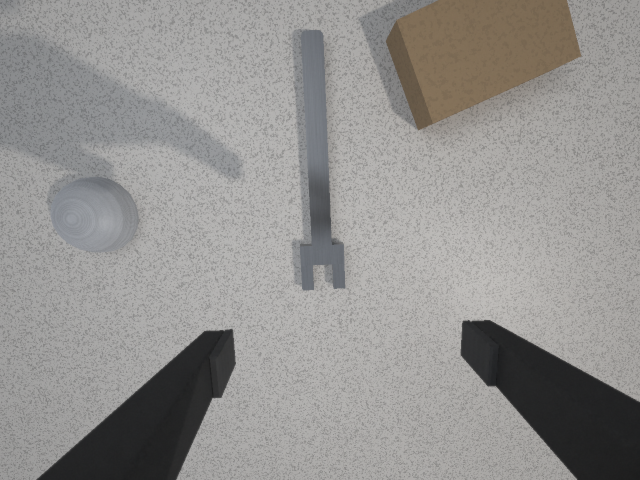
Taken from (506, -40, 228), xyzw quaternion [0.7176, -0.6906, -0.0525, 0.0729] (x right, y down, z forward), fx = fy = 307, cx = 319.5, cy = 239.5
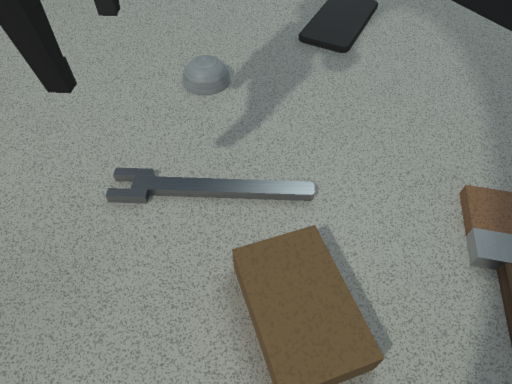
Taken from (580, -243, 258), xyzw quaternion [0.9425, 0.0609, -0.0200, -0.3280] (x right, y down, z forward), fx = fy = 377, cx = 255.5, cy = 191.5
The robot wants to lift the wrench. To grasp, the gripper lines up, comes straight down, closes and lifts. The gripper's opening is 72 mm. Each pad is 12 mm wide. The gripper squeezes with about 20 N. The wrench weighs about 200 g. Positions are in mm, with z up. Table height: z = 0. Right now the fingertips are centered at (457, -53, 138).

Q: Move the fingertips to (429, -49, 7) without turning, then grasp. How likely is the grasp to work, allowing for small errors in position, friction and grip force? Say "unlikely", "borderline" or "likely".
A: borderline
